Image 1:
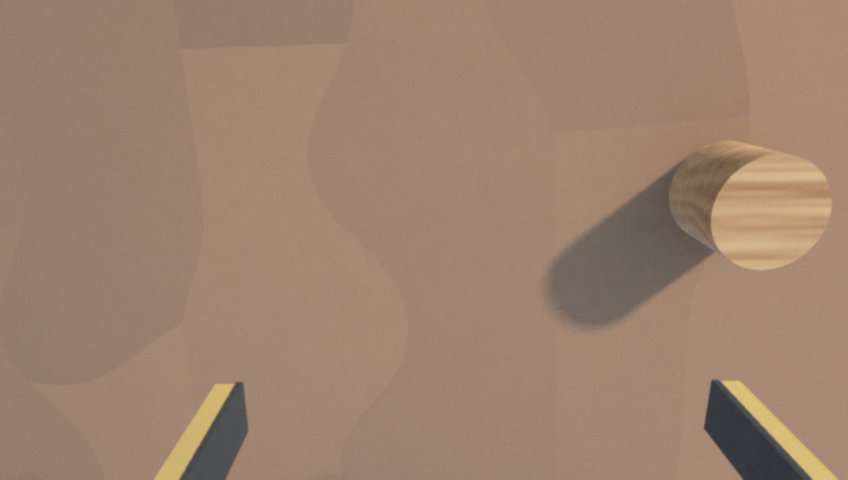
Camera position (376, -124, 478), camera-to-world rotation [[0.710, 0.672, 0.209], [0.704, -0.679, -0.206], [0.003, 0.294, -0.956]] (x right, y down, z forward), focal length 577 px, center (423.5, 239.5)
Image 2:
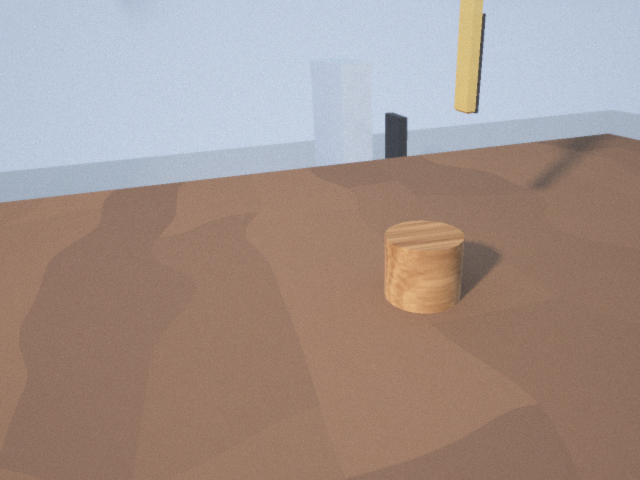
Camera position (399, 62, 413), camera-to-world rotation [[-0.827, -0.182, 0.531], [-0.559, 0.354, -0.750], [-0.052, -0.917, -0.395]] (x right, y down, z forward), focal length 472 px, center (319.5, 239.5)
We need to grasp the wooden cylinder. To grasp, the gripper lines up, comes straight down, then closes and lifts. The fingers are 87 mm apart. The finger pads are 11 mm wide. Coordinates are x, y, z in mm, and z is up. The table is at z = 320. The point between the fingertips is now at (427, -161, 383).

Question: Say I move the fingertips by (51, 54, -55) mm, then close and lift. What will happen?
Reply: The fingers miss it, and close on air.

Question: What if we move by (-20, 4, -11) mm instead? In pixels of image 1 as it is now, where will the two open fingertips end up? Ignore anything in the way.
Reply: (198, 301) and (636, 299)

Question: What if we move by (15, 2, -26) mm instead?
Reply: (334, 375) and (701, 373)
